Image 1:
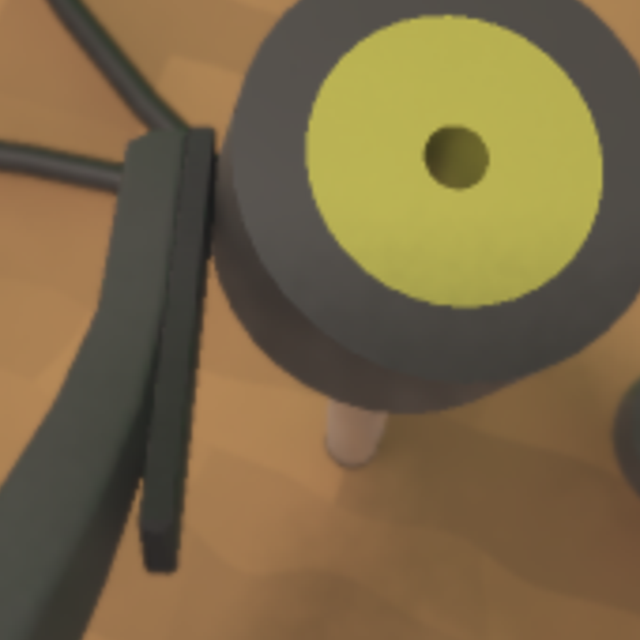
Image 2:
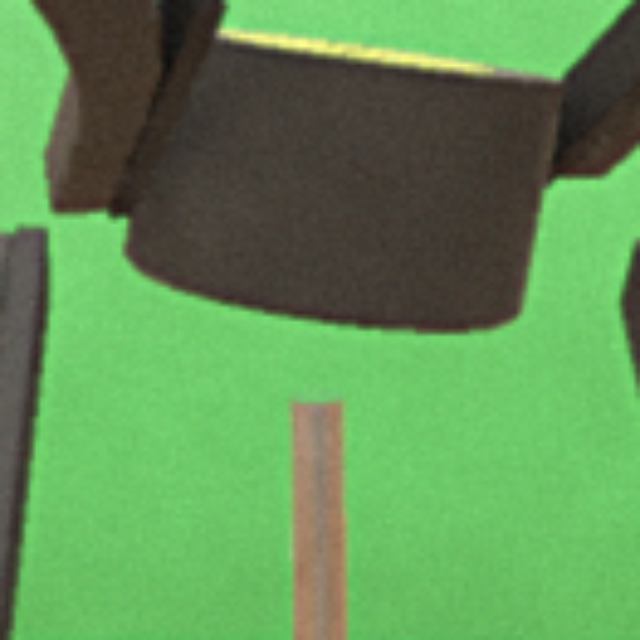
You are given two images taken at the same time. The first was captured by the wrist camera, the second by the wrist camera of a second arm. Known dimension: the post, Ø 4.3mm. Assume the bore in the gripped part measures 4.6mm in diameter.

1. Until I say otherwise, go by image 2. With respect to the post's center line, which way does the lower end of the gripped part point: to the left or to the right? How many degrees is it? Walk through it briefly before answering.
Lower end at [319, 287]
10 mm back along its center line: [339, 159]
If it were straight, that would be at [317, 158]
The difference has a component of 22.0 px to the right
At about 13.36 px/mm, that's 22.0 / 13.36 = 1.6 mm
Its top leans asin(1.6 / 10) = 9° that way, so its lower end points to the left
Final answer: Left, 9°
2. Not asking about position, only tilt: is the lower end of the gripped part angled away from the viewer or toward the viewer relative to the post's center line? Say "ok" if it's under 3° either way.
ok
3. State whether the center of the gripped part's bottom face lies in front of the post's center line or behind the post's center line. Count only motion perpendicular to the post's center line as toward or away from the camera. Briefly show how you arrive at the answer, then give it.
Image 2: lower end at [319, 287], post at [316, 395]
Image 1: lower end at [396, 224], post at [391, 238]
Let g be the gap along the axis, d the offset away from image 2's camera, and s the offset to the right in image 2
s ≈ 0.3 mm
In image 2 it looks 8.3 mm out along the axis: 0.96 g + 0.27 d = 8.3
In image 1 it looks 1.2 mm out along the axis: 0.26 g + 0.96 d - 0.12 s = 1.2
Solving: g = 9.0 mm, d = -1.1 mm
Final answer: In front
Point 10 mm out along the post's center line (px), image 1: [398, 206]
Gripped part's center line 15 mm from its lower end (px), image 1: [444, 170]
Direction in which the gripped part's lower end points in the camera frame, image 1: [-0.14, 0.26, 0.96]
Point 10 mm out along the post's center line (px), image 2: [314, 271]
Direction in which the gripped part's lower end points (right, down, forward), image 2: [-0.13, 0.97, 0.21]
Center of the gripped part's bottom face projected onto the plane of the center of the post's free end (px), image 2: [320, 399]
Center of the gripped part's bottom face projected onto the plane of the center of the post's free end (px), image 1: [391, 251]
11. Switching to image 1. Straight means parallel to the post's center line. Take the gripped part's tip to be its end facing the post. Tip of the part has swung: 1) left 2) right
1
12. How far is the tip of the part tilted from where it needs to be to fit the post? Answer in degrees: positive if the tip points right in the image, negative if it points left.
-10°
